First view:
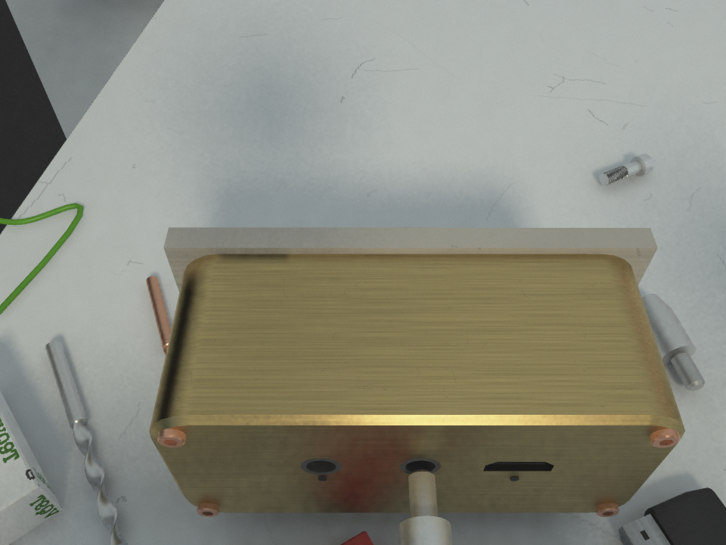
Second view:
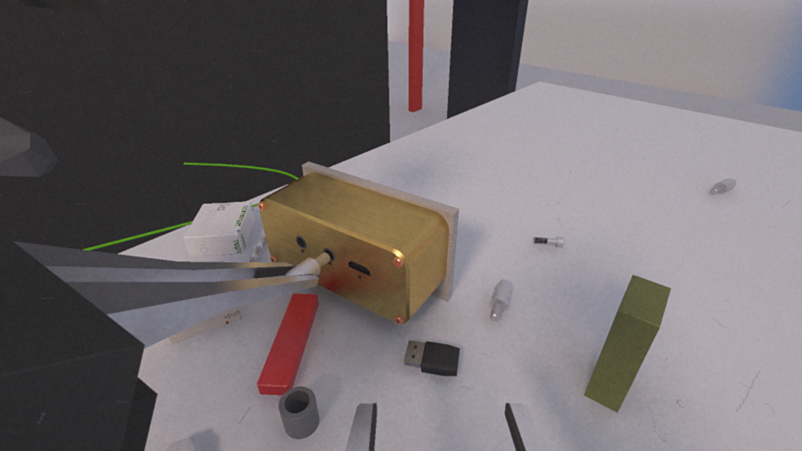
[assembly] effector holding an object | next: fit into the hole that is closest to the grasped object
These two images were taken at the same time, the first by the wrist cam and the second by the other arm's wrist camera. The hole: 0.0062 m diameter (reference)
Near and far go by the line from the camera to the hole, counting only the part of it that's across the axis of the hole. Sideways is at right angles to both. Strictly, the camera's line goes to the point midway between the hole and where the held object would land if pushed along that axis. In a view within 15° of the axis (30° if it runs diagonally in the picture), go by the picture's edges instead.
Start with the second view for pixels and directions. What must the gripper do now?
Swing the object's rear end 2.1° toward the bottom of the picture and 2.2° further from the camera, pivoting on its leading end. Then slide it straight in.
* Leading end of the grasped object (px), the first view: (421, 473)
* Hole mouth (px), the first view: (420, 466)
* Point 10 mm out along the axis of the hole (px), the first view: (422, 514)
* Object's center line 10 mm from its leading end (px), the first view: (424, 521)
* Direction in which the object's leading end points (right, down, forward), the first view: [0.00, -0.74, 0.67]
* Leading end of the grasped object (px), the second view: (327, 256)
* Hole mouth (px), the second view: (329, 254)
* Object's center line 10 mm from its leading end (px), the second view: (314, 265)
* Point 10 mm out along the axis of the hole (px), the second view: (316, 264)
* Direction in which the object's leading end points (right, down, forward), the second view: [0.55, -0.43, 0.72]
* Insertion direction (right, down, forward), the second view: [0.55, -0.47, 0.69]
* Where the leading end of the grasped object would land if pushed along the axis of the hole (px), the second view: (329, 254)
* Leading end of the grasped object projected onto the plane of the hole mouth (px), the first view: (421, 466)
